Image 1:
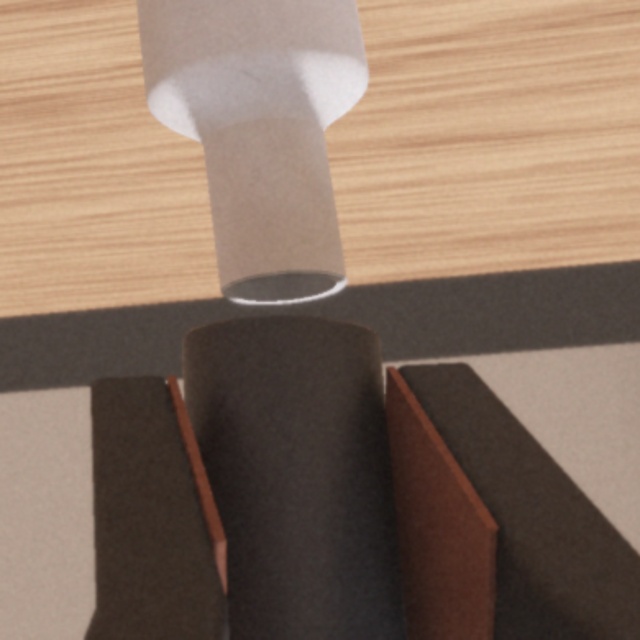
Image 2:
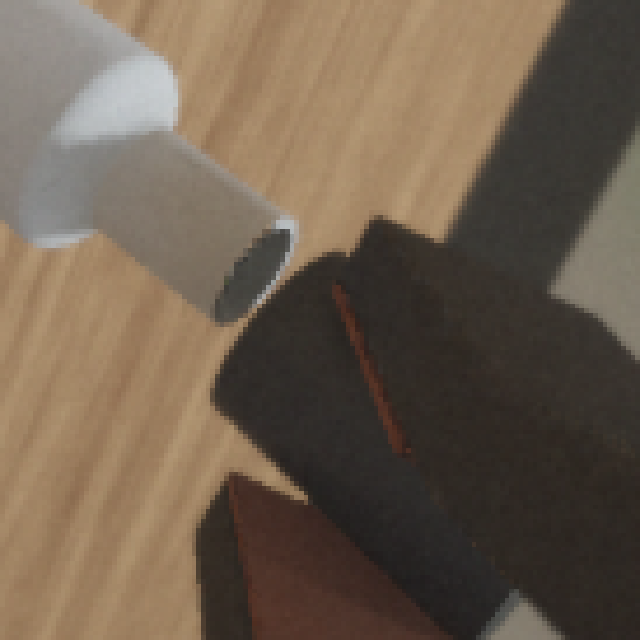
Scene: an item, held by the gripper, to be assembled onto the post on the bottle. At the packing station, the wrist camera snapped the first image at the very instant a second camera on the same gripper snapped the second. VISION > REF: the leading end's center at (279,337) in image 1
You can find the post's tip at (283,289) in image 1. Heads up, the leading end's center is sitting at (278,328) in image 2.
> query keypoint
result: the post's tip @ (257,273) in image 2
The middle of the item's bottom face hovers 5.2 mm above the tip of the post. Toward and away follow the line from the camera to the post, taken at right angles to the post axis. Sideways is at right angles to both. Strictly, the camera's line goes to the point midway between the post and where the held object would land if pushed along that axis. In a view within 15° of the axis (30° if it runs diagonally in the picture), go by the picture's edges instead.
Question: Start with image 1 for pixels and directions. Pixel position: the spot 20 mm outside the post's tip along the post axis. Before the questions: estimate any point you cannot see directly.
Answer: (315,514)
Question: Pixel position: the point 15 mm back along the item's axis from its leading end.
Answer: (290,513)
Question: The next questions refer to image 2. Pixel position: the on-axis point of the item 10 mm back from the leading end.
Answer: (369,409)
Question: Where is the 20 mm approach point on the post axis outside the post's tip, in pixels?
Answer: (446,417)
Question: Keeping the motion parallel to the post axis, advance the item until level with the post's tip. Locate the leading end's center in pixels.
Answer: (232,292)
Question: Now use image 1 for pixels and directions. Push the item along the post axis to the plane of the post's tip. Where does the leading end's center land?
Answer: (271,281)
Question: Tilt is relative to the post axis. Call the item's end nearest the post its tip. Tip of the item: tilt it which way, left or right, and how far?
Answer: 4° to the left
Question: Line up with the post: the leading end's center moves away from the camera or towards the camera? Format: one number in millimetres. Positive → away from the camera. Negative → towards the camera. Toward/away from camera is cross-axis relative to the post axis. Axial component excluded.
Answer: 3.4
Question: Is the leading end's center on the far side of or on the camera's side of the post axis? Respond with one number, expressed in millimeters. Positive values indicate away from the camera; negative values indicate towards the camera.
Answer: -3.4
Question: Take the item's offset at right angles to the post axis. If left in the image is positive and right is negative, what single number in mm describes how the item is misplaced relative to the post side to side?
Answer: +1.0 mm
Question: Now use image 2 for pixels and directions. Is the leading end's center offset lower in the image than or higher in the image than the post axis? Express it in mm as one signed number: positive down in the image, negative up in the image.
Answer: 2.7
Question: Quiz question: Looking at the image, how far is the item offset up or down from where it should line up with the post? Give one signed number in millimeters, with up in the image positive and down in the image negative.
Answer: -2.7 mm
